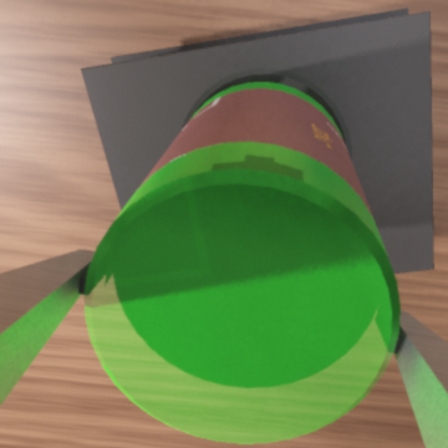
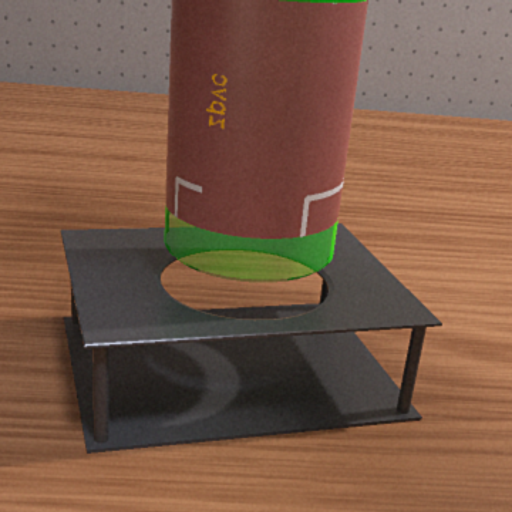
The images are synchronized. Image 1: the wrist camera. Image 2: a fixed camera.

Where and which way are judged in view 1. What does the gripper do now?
It's lined up and straight, so slide it straight in.
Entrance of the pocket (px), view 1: (264,162)
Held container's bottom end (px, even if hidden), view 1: (262,171)
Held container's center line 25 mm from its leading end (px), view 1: (259,192)
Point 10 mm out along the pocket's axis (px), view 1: (263,169)
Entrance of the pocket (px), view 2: (245,279)
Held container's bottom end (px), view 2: (248,249)
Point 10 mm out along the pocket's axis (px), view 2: (247,254)
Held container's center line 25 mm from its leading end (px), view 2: (254,183)
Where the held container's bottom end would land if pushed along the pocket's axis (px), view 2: (246,278)
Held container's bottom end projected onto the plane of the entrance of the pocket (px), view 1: (263,162)
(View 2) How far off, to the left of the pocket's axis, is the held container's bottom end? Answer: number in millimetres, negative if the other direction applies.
-0.4
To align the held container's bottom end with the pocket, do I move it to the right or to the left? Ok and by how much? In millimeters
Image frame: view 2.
Left, 0.4 mm
